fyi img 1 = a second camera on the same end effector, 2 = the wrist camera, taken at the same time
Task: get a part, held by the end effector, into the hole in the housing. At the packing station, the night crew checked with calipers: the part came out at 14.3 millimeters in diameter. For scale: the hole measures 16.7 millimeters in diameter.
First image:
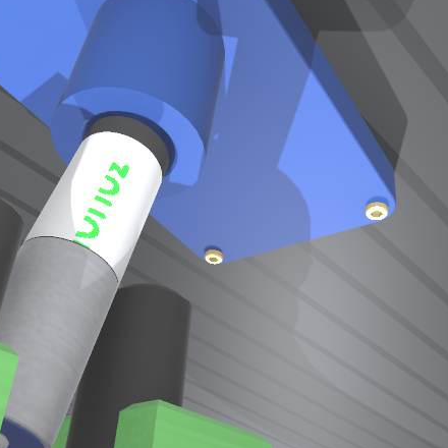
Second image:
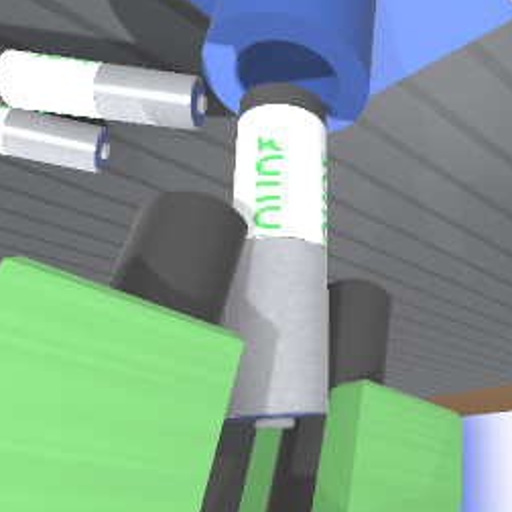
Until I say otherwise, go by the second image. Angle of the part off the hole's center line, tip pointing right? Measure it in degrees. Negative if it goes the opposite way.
-7

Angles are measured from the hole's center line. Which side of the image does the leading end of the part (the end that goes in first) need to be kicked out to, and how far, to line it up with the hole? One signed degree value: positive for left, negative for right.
-7°

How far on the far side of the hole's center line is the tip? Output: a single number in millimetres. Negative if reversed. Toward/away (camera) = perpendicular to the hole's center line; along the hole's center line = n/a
+3.2

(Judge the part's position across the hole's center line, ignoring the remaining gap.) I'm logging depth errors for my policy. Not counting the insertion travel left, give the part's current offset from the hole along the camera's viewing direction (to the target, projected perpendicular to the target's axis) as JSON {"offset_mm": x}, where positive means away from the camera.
{"offset_mm": 3.2}

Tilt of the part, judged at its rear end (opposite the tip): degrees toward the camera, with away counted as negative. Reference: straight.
-4°

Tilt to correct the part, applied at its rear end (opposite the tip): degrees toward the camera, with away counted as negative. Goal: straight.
4°
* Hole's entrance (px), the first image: [128, 149]
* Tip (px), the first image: [128, 149]
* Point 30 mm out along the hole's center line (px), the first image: [83, 297]
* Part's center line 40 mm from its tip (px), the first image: [26, 356]
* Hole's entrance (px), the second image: [288, 83]
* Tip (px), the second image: [283, 108]
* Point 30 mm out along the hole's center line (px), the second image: [260, 241]
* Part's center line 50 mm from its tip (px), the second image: [275, 418]
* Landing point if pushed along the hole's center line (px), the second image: [286, 95]
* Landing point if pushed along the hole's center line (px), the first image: [132, 137]

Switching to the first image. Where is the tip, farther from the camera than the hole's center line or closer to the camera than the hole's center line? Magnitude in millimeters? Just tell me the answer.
Closer, 3.2 mm

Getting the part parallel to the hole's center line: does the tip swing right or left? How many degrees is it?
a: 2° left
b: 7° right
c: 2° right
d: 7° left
d

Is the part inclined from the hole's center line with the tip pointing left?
No
